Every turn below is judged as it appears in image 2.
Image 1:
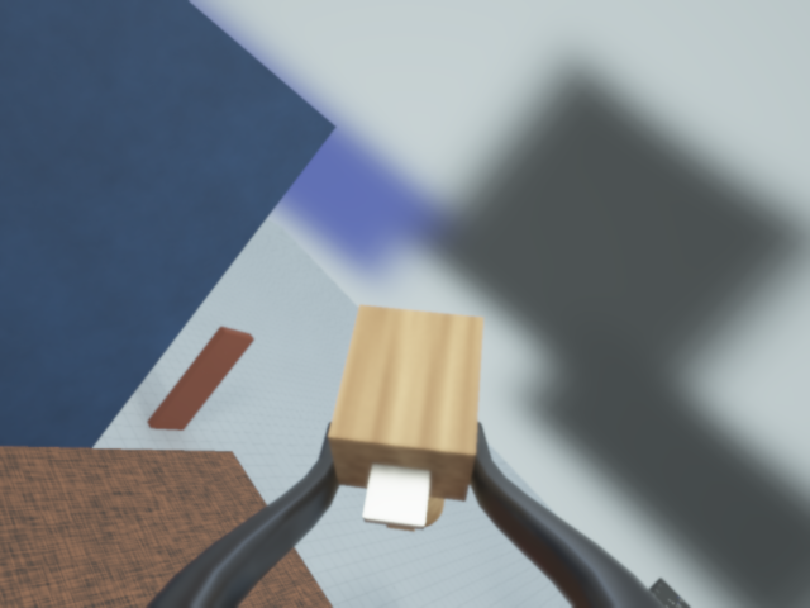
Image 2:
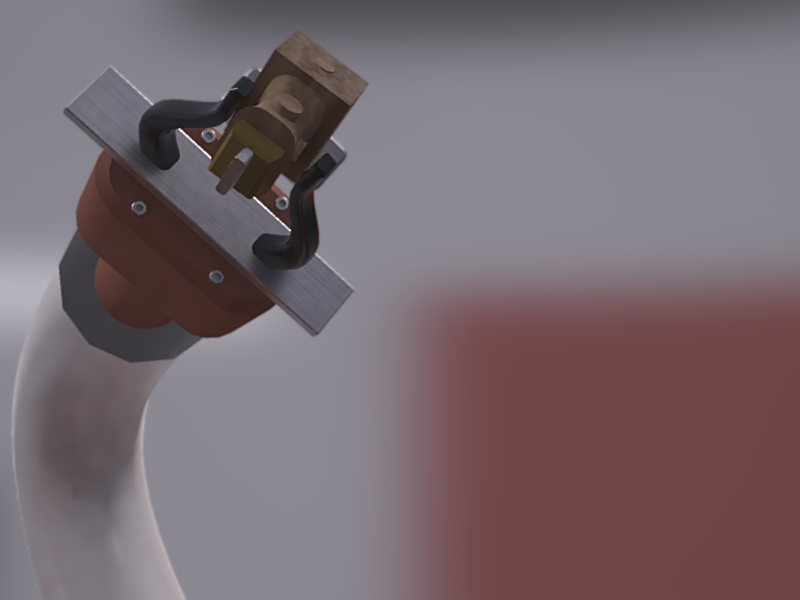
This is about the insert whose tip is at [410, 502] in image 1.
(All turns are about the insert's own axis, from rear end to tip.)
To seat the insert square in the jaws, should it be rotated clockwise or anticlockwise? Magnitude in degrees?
Clockwise, 8°
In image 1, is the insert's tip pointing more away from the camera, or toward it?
Away
